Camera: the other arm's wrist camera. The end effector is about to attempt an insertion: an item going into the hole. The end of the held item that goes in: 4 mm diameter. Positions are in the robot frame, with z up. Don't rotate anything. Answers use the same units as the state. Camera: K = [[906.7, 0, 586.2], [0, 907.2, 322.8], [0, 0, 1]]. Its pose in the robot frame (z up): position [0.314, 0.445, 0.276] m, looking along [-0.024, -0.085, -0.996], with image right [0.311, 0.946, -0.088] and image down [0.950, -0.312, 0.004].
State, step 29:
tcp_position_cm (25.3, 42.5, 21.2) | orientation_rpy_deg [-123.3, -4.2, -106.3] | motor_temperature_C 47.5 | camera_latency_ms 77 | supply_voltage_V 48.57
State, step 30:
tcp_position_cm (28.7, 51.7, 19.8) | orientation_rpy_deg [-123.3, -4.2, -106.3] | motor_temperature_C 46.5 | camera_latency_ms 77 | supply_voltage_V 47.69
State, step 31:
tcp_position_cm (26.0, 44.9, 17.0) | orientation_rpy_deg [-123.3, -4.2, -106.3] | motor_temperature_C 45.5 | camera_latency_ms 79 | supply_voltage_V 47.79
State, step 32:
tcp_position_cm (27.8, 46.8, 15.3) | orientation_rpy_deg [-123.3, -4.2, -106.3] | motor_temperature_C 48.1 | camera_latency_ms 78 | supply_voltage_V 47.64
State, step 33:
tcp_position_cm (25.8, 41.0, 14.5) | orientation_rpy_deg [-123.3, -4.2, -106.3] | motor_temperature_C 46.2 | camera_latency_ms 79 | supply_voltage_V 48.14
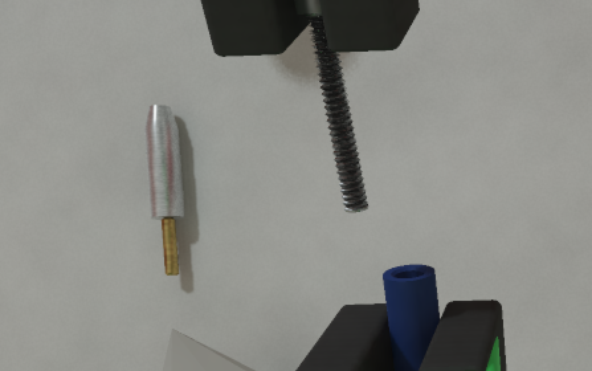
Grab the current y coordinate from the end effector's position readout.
41.0
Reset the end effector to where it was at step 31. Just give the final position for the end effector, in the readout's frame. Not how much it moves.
(26.0, 44.9, 17.0)
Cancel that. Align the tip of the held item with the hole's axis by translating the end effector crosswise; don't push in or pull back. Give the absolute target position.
(25.9, 41.6, 14.2)
